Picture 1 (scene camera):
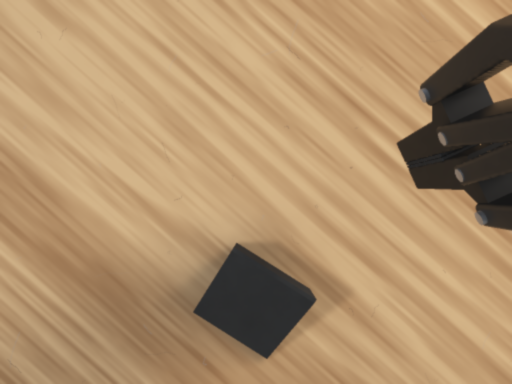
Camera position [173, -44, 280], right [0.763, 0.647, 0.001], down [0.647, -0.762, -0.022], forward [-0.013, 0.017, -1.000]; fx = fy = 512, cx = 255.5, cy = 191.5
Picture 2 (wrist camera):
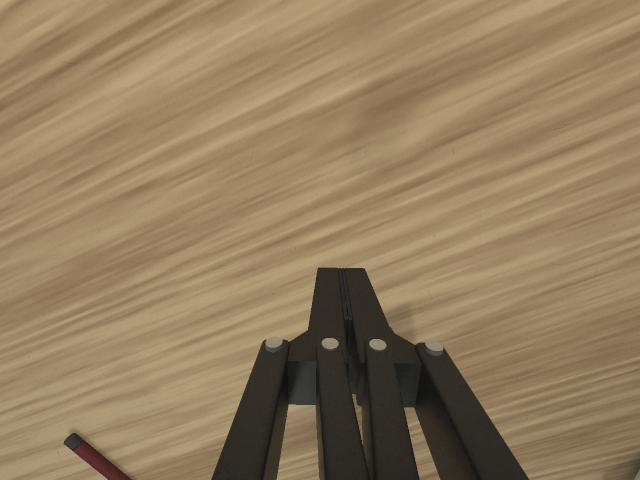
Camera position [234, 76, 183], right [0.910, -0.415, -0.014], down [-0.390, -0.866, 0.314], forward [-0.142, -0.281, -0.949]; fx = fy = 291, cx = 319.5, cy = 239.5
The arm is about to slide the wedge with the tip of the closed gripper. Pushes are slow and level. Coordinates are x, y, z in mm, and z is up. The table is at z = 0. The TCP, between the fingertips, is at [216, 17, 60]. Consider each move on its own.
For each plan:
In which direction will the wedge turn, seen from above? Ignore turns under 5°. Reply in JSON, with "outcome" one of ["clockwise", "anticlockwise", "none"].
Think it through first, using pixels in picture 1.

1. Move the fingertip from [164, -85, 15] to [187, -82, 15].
Center of mass: [257, 293]
Path: [190, 251] to [228, 275]
Looking along the push, its line passes 1 mm left of the center of mass.
That leaves almost no lever to turn it.
Answer: {"outcome": "none"}

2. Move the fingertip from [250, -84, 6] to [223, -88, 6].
Center of mass: [257, 293]
Path: [318, 354] to [274, 326]
Looking along the push, its line passes 11 mm left of the center of mass.
Pushing on the left turns it clockwise.
Answer: {"outcome": "clockwise"}

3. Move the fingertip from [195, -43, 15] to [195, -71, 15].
Center of mass: [257, 293]
Path: [288, 228] to [253, 269]
Looking along the push, its line passes 10 mm right of the center of mass.
Pushing on the right turns it counterclockwise.
Answer: {"outcome": "anticlockwise"}

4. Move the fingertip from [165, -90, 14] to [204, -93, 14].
Center of mass: [257, 293]
Path: [186, 259] to [240, 314]
Looking along the push, its line passes 13 mm right of the center of mass.
Pushing on the right turns it counterclockwise.
Answer: {"outcome": "anticlockwise"}
